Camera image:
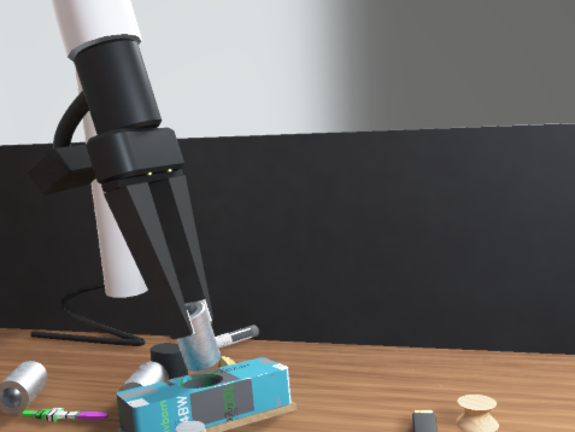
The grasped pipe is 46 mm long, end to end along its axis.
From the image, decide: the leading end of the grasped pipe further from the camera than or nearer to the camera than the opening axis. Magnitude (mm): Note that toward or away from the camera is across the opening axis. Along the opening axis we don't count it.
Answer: Can't tell exactly from this view: probably between 9.0 mm further and 23.0 mm further. I'd look again from closer, or from another side.
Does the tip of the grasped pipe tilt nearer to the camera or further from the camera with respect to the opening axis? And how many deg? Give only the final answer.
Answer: further, 16°
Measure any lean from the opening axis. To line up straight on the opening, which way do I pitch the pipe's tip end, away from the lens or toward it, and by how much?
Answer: Toward the lens, 16°
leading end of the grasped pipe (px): (203, 360)
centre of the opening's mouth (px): (200, 381)
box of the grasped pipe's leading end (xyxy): [185, 349, 220, 371]
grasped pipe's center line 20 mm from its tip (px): (196, 339)
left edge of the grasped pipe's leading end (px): (185, 365)
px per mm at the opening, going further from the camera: 0.4
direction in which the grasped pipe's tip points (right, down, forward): [0.26, 0.90, 0.35]
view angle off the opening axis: 73°
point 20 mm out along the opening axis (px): (198, 356)
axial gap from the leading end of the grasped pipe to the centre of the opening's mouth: 12.1 mm
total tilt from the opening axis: 19°
